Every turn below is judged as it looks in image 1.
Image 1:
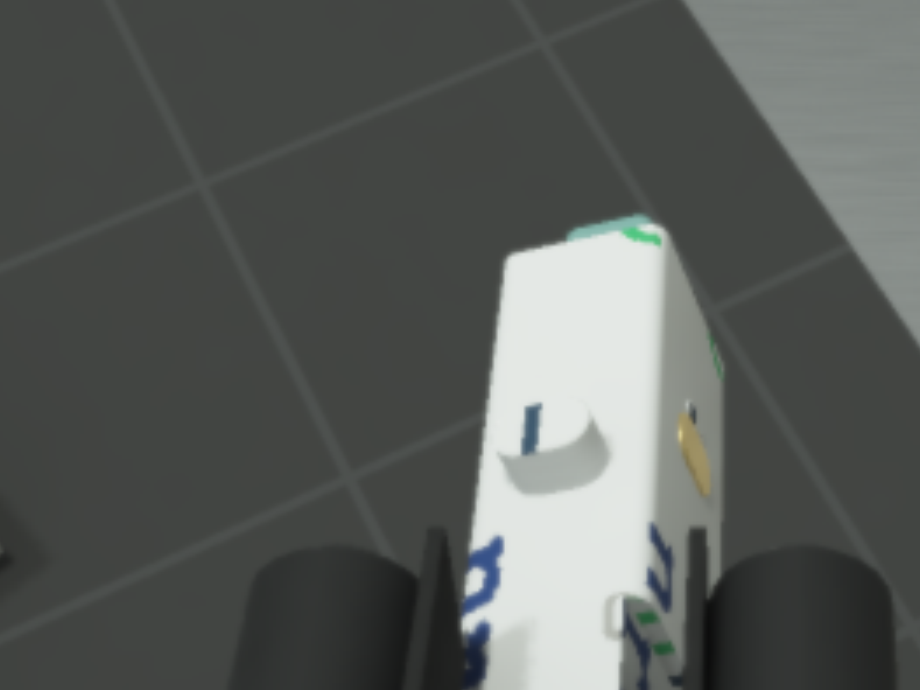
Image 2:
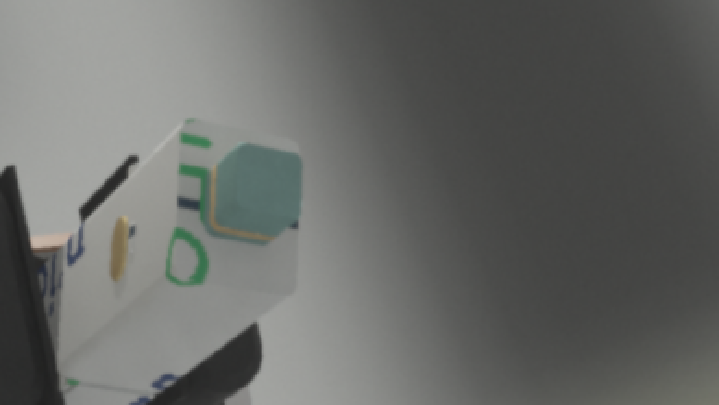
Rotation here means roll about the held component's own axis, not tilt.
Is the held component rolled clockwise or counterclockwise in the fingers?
Counterclockwise
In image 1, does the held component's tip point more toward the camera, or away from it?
Away
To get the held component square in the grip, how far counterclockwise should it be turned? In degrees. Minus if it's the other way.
-15.6
